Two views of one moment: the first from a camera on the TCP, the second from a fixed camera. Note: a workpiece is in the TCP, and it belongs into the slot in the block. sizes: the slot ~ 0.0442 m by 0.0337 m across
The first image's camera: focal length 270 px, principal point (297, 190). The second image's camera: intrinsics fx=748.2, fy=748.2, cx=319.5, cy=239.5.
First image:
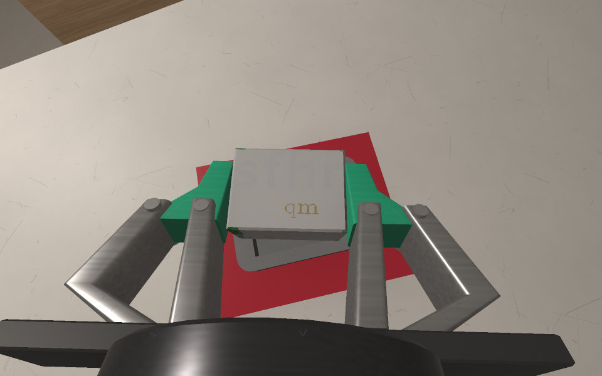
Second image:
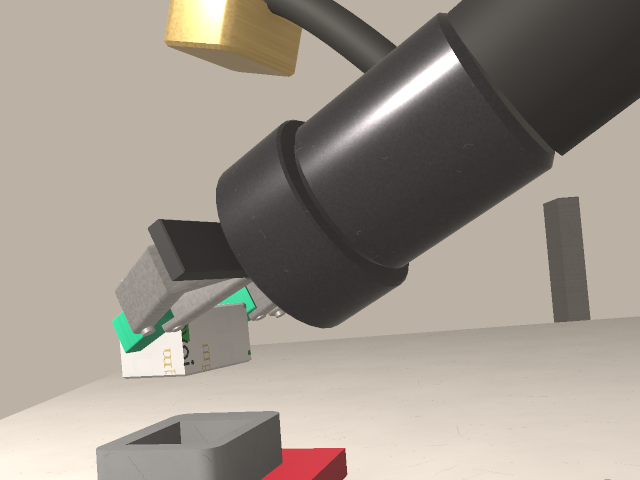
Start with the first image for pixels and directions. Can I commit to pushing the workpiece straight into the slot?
No. Twist the workpiece 14 degrees counterclockwise, as seen from its rear end. Then guide it straight in.
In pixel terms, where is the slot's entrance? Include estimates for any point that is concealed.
(291, 215)
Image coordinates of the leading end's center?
(290, 204)
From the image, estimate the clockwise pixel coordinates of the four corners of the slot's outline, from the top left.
(244, 193), (324, 176), (340, 237), (255, 256)
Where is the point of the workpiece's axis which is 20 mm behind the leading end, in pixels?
(288, 191)
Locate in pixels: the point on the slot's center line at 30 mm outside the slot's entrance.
(289, 201)
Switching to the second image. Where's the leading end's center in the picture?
(189, 369)
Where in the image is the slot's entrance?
(193, 431)
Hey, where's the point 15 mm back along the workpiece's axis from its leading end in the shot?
(186, 331)
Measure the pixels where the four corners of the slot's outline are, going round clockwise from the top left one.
(125, 444), (179, 421), (253, 419), (209, 443)
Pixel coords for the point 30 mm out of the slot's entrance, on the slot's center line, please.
(188, 354)
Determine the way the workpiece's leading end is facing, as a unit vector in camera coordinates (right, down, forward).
[0.10, 0.99, -0.07]
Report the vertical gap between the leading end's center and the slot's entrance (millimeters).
23.9 mm
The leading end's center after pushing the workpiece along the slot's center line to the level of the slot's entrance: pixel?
(193, 431)
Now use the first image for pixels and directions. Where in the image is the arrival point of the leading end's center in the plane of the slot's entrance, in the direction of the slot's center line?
(291, 215)
